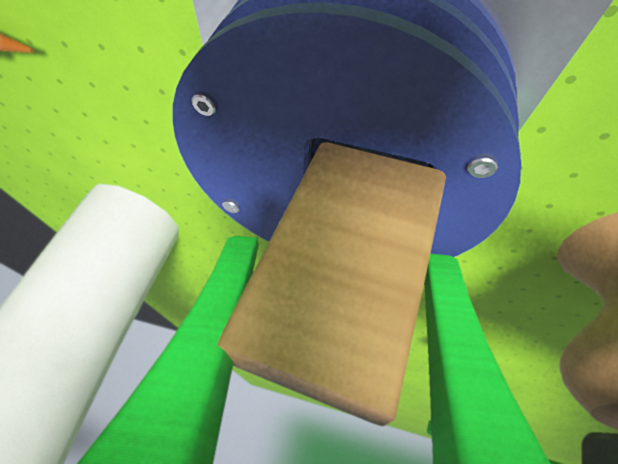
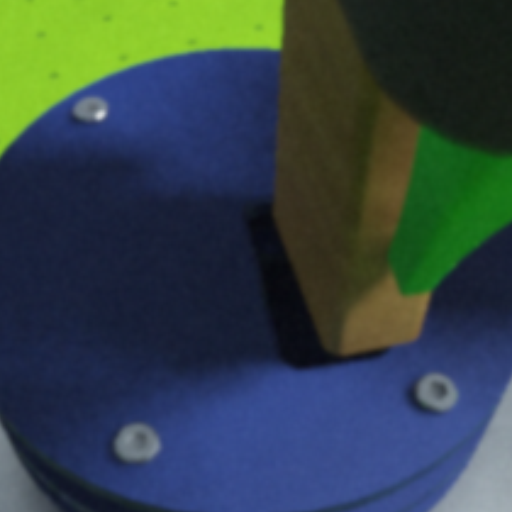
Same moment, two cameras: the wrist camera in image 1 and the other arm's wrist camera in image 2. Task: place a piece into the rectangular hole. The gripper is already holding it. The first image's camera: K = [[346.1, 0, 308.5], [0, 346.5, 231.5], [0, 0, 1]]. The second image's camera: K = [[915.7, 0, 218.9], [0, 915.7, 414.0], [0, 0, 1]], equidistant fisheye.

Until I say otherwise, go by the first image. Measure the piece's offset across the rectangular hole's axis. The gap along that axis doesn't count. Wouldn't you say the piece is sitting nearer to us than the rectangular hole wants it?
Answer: Yes
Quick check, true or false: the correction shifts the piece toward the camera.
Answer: False
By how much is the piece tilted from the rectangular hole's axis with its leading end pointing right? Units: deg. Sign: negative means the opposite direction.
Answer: 5.0
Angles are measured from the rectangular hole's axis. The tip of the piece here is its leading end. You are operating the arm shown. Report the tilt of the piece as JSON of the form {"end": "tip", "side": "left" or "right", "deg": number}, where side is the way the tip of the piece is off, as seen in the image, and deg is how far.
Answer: {"end": "tip", "side": "right", "deg": 5.0}
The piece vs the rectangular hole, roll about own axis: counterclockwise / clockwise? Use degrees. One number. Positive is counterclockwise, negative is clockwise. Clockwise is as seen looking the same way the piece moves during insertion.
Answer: 3.4
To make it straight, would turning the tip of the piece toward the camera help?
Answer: Yes
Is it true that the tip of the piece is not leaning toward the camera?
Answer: Yes
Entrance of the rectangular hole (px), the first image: (365, 174)
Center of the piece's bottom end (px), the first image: (376, 177)
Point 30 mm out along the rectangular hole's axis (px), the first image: (341, 271)
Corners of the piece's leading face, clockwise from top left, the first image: (319, 140), (449, 172), (430, 212), (318, 181)
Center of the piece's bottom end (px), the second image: (343, 269)
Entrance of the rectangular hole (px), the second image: (314, 272)
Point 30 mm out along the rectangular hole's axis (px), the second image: (327, 138)
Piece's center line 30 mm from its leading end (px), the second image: (363, 116)
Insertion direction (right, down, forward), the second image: [0.03, 0.46, 0.89]
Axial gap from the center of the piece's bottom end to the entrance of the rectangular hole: 4 mm
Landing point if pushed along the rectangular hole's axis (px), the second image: (341, 283)
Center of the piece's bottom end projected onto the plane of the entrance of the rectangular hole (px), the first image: (379, 167)
